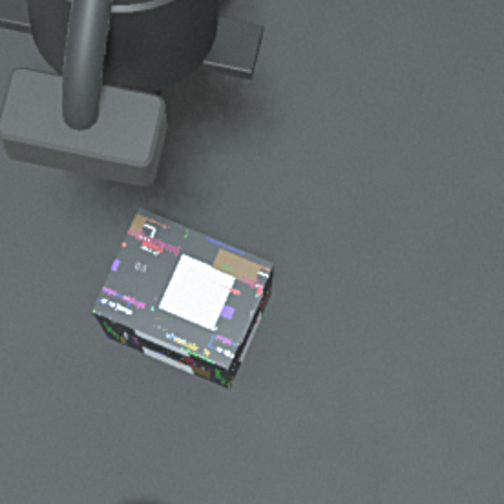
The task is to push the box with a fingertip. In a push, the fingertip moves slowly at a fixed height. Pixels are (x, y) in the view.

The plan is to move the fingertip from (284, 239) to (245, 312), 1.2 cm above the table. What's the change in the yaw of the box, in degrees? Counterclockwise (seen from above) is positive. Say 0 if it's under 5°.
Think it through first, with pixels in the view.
In the view, it goes mostly down.
The center of mass is at (186, 302). Projected to the push's height, it's at (188, 311).
The push's line passes right of the center of mass.
Pushing down, right of the center of mass, turns it clockwise.
Answer: -17
